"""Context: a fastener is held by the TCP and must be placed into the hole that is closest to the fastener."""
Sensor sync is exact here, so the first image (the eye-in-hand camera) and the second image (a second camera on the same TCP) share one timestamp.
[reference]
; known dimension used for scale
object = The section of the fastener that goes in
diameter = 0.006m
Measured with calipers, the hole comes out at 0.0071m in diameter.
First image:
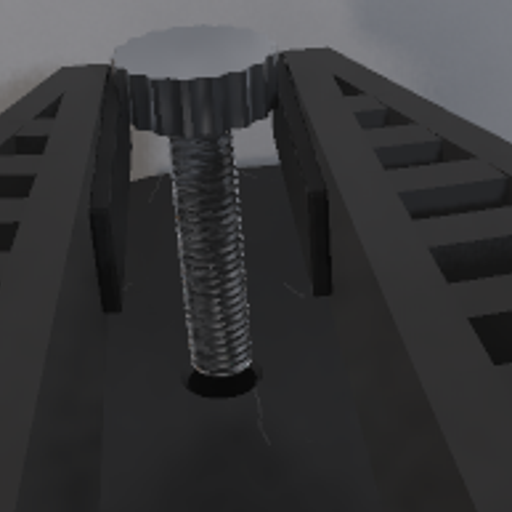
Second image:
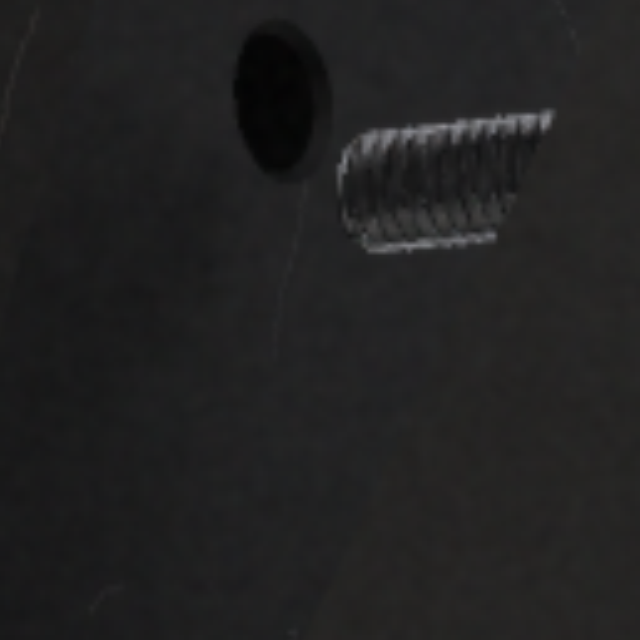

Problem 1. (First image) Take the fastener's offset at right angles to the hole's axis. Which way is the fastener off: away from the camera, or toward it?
toward

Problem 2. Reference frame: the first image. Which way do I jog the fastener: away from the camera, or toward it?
away
